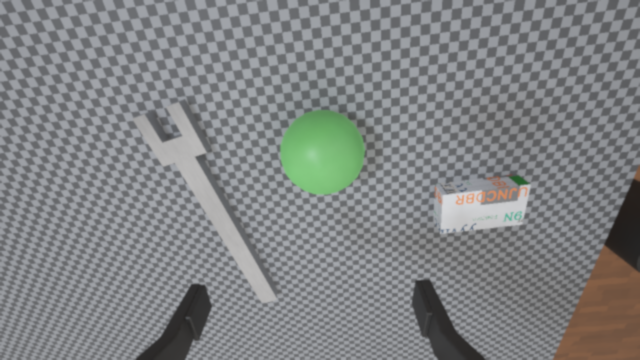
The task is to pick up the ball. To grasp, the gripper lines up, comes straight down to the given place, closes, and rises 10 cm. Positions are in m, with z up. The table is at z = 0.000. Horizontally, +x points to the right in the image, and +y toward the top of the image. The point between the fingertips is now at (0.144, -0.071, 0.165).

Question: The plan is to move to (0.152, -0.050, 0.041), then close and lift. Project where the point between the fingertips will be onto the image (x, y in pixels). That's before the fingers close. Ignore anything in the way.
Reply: (324, 158)

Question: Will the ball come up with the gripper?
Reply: Yes.
